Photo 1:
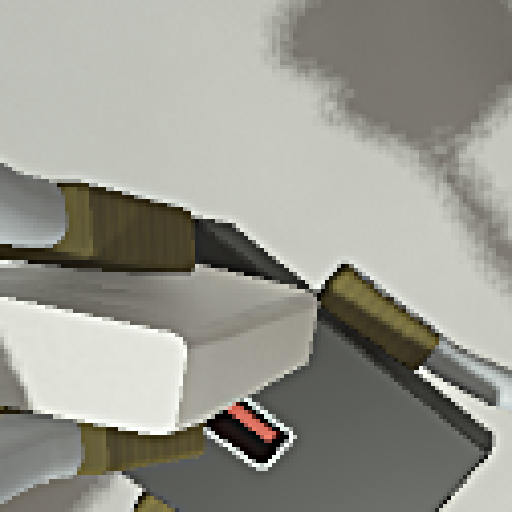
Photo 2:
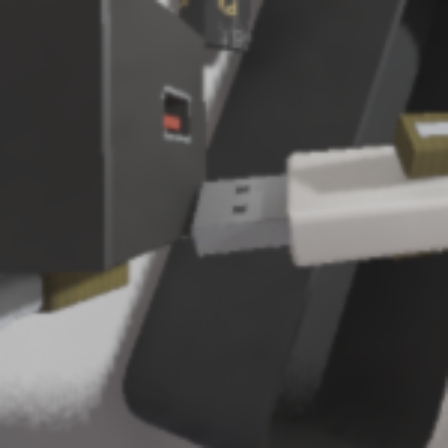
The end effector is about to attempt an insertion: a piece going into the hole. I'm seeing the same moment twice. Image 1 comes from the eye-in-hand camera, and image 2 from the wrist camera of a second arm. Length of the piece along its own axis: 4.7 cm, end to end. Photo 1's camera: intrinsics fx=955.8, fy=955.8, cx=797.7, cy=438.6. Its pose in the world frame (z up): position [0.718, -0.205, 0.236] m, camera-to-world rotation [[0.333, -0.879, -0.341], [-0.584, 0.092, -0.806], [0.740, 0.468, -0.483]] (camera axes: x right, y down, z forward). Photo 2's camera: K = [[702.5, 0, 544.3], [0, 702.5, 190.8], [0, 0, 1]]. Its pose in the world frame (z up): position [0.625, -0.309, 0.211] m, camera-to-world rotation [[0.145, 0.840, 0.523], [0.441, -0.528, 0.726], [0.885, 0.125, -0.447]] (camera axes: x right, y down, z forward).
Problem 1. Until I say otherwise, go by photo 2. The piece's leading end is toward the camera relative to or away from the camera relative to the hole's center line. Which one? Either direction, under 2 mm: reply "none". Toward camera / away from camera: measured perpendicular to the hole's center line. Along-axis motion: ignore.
Away
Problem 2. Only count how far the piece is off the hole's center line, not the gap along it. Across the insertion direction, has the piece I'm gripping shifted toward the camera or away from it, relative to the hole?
It has shifted away from the camera.
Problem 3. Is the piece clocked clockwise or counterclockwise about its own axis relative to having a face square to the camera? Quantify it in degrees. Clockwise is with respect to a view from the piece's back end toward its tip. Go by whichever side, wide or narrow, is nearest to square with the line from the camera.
31.5° counterclockwise
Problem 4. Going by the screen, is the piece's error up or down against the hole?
The error is down on the screen.
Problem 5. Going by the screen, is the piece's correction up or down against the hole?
The correction is up on the screen.
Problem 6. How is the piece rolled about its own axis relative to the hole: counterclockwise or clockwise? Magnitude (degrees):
28.8° counterclockwise
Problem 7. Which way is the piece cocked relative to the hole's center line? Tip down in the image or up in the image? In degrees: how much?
6.0° down
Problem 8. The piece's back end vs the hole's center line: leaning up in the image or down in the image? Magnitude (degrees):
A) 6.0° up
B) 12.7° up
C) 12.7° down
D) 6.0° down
A
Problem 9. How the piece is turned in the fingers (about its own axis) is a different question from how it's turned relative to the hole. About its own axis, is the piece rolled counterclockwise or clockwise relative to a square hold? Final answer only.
Clockwise
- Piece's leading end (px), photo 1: (258, 299)
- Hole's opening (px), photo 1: (231, 418)
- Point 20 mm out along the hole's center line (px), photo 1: (176, 446)
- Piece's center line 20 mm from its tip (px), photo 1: (193, 318)
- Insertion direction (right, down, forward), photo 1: [-0.28, -0.16, 0.95]
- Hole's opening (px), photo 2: (177, 115)
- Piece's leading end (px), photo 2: (199, 217)
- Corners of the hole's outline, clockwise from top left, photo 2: (164, 89), (188, 99), (189, 137), (164, 133)
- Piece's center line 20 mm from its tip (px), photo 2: (349, 202)
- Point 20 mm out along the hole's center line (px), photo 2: (340, 119)
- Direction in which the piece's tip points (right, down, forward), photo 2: [-0.96, 0.10, -0.26]
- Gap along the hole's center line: 1.2 mm
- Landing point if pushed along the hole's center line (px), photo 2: (190, 217)
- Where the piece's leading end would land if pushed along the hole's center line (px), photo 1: (261, 298)
